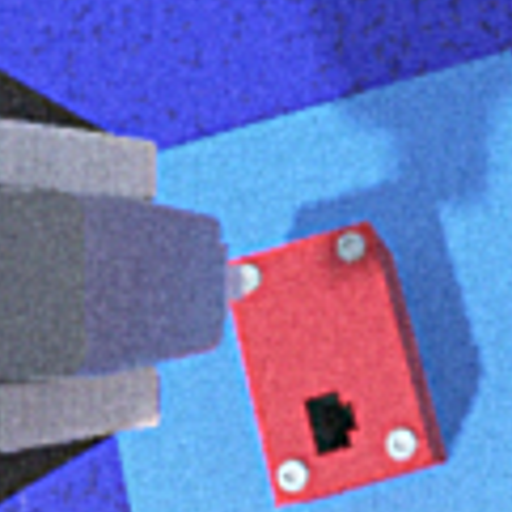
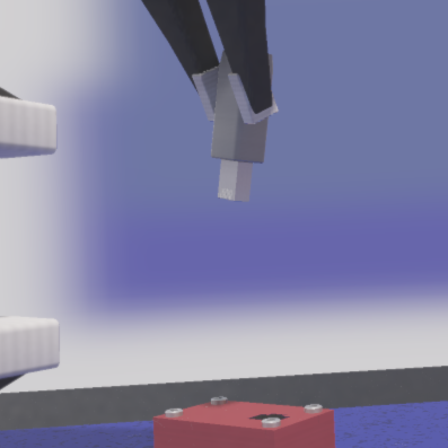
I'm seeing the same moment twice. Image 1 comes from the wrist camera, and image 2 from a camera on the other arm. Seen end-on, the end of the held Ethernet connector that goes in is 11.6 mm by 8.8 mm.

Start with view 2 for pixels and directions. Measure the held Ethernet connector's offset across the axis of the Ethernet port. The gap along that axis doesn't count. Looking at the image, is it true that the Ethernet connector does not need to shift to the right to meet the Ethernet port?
No
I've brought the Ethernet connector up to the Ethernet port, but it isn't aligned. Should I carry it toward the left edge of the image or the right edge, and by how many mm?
The right edge, 9.6 mm
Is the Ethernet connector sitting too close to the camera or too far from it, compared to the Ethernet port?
Too far
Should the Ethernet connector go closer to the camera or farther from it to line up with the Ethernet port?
Closer
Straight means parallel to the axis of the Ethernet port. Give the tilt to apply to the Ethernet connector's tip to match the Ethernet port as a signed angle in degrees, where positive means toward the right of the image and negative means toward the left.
+8°
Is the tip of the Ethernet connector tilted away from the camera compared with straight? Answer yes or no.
yes
